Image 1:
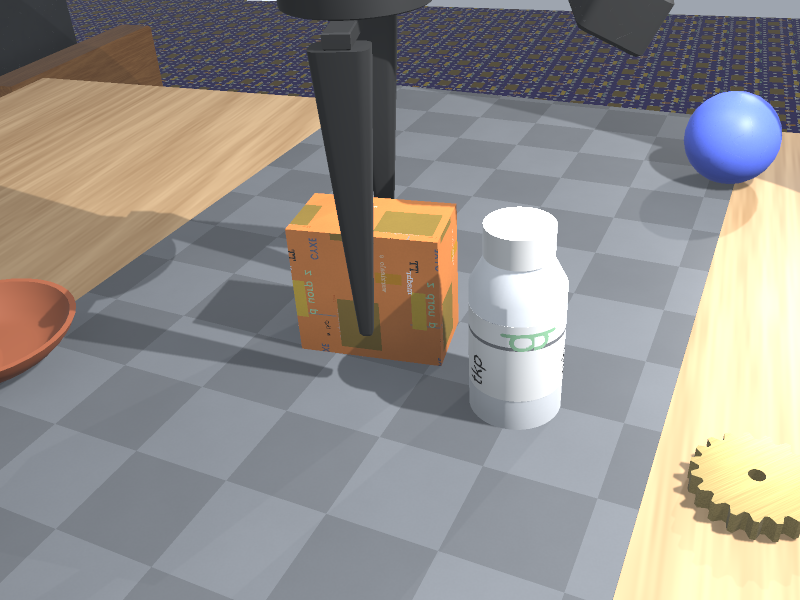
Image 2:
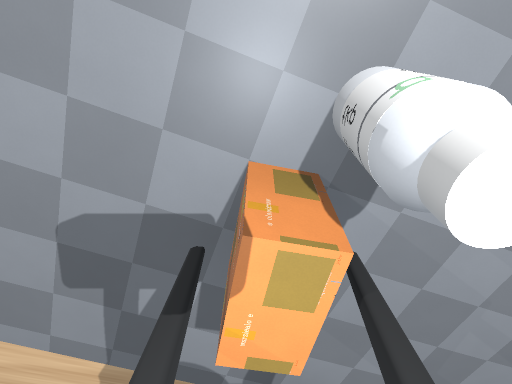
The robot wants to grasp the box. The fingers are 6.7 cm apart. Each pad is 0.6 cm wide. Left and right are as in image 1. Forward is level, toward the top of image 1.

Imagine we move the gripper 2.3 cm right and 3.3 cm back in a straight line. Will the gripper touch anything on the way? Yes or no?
Yes
